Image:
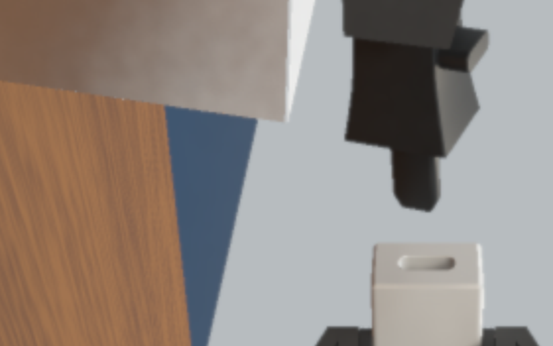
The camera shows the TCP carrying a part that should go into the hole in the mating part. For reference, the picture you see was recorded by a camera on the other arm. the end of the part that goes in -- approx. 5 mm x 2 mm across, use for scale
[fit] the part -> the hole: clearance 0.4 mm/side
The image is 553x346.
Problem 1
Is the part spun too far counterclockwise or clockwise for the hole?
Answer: Clockwise
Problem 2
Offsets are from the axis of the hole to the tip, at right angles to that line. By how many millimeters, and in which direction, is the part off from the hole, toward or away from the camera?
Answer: 3.3 mm away from the camera
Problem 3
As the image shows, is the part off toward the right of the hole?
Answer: No
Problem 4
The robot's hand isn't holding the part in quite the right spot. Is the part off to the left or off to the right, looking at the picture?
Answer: It's off to the left.
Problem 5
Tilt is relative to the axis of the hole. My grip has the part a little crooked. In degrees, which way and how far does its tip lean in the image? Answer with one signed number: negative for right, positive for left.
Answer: -2°
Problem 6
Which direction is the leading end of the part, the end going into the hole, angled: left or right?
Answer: right
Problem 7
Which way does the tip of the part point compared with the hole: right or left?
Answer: Right
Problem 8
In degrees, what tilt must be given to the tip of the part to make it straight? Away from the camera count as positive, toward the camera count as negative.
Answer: -4°
